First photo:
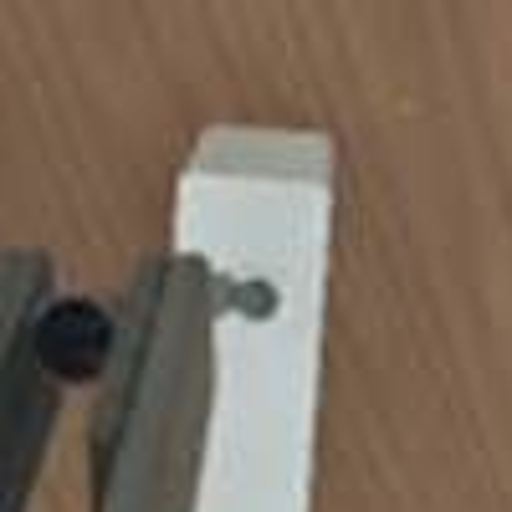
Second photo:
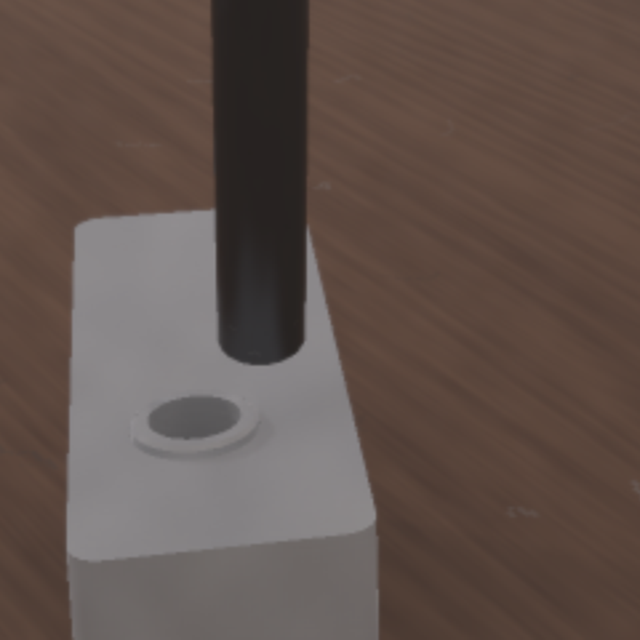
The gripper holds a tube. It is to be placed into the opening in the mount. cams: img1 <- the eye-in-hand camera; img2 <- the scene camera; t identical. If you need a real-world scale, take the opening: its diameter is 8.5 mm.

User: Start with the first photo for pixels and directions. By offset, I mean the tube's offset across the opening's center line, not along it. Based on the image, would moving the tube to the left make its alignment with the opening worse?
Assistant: Yes
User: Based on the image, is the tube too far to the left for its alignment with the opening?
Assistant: Yes
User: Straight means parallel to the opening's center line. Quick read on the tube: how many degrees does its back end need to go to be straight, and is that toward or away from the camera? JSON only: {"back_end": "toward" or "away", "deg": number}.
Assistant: {"back_end": "away", "deg": 17}
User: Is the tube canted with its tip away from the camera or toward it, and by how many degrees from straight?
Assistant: Tip away from the camera, 17°
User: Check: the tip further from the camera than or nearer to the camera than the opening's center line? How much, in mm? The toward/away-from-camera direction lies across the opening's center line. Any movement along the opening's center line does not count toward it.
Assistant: nearer, 2.6 mm
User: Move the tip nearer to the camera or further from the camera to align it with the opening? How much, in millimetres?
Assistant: further, 2.6 mm
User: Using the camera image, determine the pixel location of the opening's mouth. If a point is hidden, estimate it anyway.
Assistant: [256, 299]
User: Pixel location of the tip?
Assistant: [216, 293]
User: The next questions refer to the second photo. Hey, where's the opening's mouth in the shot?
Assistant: [194, 417]
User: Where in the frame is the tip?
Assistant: [261, 335]
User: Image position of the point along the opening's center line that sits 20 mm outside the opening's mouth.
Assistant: [184, 214]
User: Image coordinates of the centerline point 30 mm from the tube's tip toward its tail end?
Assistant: [260, 60]
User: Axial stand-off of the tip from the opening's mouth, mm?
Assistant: 9.4 mm
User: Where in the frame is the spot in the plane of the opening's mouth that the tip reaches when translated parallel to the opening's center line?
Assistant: [265, 429]
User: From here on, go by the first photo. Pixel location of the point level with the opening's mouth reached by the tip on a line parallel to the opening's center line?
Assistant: [221, 276]
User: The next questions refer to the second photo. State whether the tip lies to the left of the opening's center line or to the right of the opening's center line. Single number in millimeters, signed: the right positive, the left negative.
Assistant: 6.3
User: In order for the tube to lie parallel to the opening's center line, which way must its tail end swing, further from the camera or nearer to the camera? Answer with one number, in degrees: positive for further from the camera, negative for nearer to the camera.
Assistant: 17
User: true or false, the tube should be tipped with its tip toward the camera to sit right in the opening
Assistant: true
